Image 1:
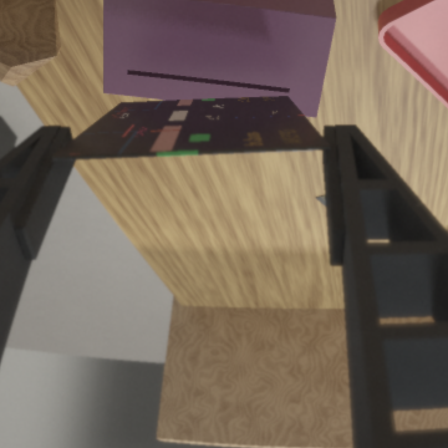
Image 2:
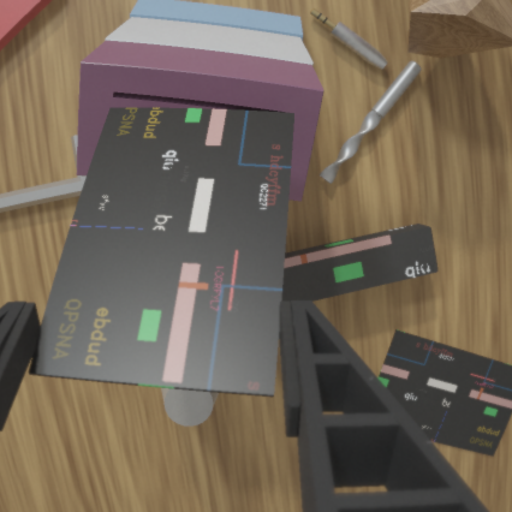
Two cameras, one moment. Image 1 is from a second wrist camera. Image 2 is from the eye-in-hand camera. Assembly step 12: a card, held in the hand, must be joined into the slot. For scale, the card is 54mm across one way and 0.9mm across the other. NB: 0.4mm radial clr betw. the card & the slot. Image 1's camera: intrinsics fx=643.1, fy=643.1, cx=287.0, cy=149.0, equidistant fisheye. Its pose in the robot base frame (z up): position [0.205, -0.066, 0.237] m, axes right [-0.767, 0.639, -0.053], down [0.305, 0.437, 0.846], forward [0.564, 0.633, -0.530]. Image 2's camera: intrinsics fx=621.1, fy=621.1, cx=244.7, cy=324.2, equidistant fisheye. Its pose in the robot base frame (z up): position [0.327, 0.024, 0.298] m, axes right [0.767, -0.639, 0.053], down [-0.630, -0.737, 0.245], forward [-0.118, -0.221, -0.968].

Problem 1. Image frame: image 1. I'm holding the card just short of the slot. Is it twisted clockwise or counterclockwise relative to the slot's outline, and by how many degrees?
Counterclockwise, 8 degrees.
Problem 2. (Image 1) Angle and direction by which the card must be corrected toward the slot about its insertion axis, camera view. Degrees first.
8° clockwise
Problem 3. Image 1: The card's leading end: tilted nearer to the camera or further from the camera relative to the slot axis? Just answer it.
further
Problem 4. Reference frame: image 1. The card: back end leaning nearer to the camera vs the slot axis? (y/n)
yes
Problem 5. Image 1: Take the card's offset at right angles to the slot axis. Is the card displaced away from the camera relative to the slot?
Yes
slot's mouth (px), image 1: [207, 81]
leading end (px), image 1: [204, 100]
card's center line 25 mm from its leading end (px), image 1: [201, 110]
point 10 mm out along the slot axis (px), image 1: [204, 96]
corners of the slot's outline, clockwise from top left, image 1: [128, 69], [288, 88], [287, 92], [128, 74]
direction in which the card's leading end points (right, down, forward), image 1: [-0.09, -0.19, 0.98]
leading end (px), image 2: [200, 109]
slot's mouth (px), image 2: [202, 103]
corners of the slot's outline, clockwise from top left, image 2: [115, 92], [290, 112], [289, 118], [114, 97]
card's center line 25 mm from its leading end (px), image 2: [187, 171]
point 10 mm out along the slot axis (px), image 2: [199, 112]
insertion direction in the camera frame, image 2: [0.00, -0.59, 0.81]
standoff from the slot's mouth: 10.2 mm
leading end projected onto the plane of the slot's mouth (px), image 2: [202, 100]
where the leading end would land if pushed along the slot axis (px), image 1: [207, 84]
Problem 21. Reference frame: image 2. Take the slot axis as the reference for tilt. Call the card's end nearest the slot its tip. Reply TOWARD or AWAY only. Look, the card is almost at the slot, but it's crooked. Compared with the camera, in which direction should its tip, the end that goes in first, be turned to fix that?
AWAY
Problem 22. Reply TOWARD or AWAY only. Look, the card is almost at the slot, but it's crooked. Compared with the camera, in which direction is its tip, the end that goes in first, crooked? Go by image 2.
TOWARD
